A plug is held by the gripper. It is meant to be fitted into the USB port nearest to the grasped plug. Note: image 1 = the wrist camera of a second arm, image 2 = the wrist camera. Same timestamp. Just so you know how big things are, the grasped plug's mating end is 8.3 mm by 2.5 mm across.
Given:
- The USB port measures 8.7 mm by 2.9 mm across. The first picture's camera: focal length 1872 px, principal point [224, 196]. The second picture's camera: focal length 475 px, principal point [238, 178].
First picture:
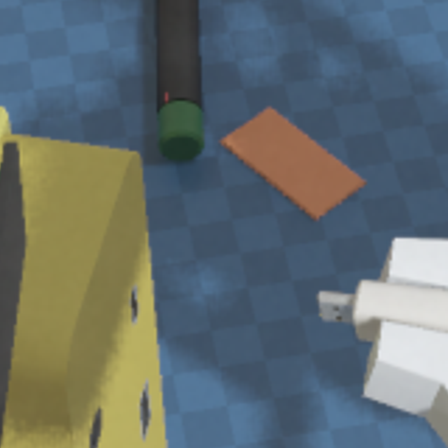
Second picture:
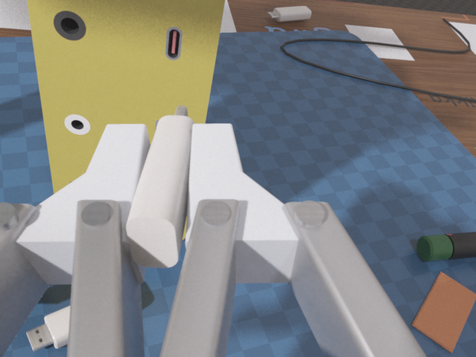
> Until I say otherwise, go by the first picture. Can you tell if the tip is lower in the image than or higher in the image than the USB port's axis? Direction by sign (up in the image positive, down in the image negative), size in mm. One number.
5.2

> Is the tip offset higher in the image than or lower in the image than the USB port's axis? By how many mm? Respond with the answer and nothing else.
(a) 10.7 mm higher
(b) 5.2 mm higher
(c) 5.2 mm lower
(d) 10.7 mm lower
b

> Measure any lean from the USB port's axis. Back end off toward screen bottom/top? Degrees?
Toward screen top, 2°

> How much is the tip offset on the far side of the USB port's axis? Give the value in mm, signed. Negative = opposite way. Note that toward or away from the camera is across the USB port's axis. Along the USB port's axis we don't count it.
3.2

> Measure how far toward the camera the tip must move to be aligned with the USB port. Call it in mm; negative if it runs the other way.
3.2

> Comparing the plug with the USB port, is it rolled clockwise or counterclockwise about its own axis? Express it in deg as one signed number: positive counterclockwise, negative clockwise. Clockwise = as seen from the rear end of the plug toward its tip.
10

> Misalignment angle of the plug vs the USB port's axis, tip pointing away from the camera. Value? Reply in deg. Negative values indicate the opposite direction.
6

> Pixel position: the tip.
[320, 305]

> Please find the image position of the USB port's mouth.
[134, 305]

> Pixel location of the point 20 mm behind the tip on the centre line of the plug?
[431, 318]

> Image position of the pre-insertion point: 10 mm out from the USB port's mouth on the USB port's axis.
[188, 314]

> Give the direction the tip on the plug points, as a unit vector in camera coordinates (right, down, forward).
[-0.96, -0.10, 0.25]

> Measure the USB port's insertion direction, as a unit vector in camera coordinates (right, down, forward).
[-0.98, -0.14, 0.15]

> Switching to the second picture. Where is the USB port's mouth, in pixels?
[173, 43]

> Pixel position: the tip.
[182, 121]

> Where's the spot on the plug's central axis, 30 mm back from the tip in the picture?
[160, 213]

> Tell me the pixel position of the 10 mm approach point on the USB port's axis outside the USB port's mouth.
[168, 63]

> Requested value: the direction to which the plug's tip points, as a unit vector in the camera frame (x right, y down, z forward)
[0.04, -0.63, 0.78]

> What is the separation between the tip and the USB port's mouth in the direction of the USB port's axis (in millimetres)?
33.0 mm

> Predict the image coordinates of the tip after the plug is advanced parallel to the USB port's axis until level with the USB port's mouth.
[196, 46]

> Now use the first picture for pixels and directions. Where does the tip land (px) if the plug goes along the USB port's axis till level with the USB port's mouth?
[142, 277]

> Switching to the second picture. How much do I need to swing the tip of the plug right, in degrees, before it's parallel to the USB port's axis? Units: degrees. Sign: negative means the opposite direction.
-2
